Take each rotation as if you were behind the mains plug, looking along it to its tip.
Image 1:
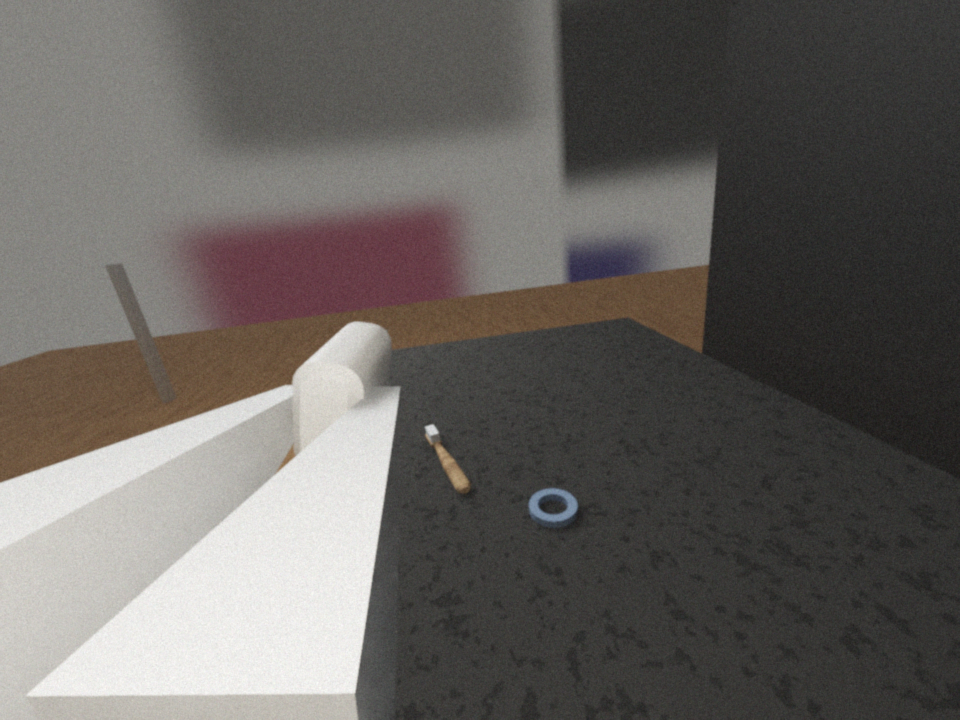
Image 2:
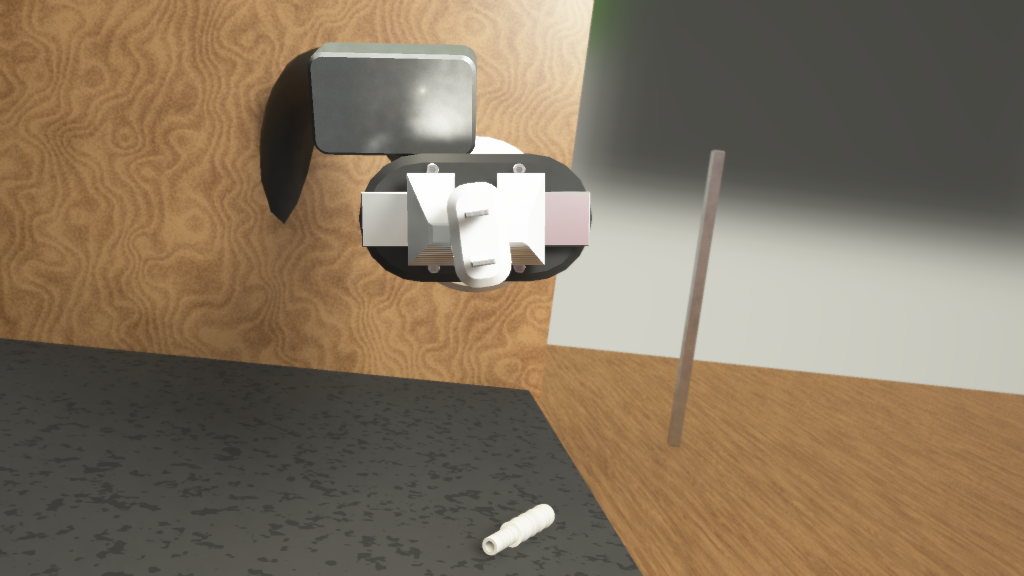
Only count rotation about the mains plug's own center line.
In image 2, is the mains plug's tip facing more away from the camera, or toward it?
toward

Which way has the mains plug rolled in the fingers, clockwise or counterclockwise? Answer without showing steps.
clockwise
